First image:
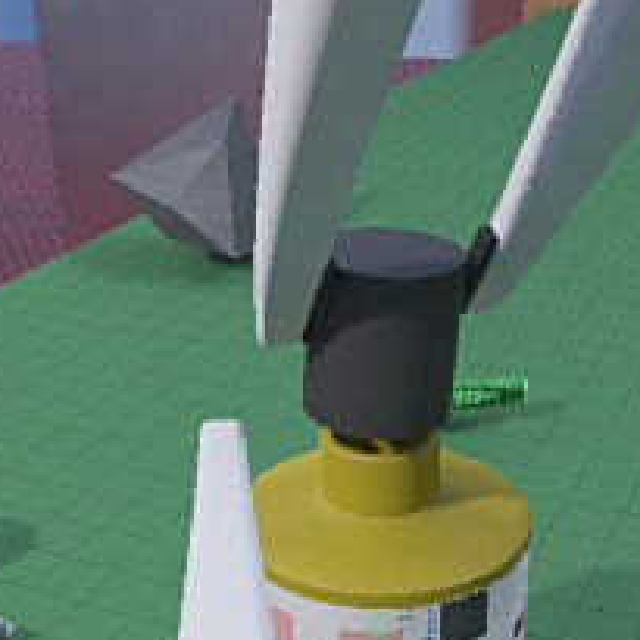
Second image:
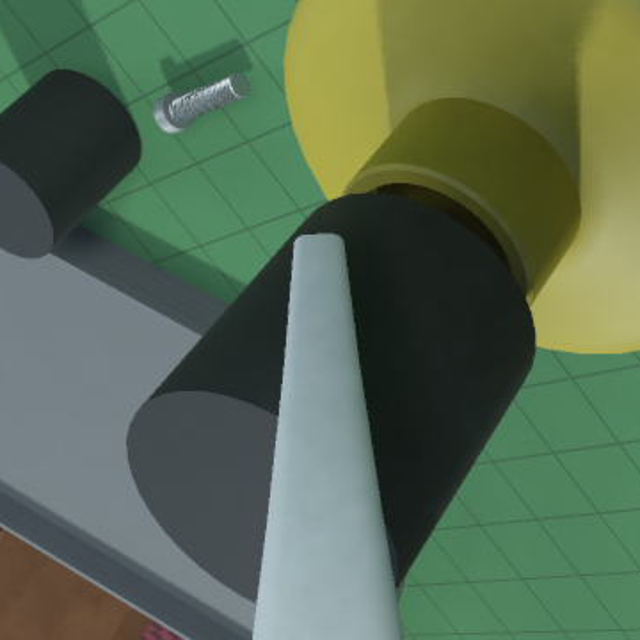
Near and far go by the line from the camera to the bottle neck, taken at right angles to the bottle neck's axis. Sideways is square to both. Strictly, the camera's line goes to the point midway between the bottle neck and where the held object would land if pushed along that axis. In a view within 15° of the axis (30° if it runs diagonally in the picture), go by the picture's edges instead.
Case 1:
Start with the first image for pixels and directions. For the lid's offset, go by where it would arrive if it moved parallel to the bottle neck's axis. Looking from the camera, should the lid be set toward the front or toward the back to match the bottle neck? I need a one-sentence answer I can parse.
It should be set toward the back.
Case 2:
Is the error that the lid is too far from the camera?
No
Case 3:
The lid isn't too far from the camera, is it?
No, it isn't.
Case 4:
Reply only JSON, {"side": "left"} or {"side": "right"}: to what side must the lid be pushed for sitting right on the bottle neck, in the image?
{"side": "right"}
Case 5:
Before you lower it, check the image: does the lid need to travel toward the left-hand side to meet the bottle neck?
No
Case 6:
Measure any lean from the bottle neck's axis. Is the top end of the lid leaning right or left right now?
Right
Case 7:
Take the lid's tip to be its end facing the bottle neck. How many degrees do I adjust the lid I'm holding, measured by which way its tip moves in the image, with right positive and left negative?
4°
